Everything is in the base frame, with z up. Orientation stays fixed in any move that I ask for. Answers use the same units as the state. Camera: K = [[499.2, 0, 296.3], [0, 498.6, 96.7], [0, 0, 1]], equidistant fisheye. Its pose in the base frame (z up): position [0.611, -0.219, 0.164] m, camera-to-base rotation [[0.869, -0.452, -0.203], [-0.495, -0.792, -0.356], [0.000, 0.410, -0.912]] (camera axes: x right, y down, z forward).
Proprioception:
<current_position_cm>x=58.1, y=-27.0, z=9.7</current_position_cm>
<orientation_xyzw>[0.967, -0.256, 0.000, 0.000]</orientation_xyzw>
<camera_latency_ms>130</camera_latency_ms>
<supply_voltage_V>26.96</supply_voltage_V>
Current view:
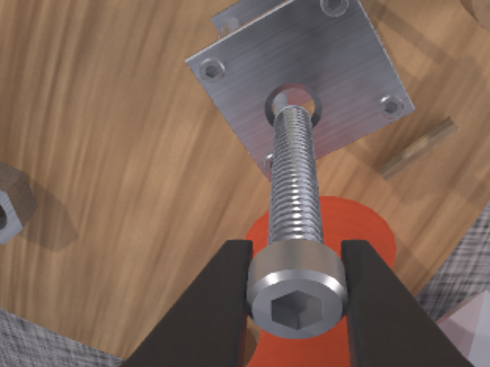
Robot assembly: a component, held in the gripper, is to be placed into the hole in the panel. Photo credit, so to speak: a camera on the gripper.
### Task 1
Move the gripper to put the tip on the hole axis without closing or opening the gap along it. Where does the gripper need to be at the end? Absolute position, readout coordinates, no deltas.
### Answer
x=58.2, y=-26.8, z=9.7
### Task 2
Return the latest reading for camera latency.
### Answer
130 ms
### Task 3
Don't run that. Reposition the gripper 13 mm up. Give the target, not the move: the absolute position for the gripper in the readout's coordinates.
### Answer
x=58.1, y=-27.0, z=11.0
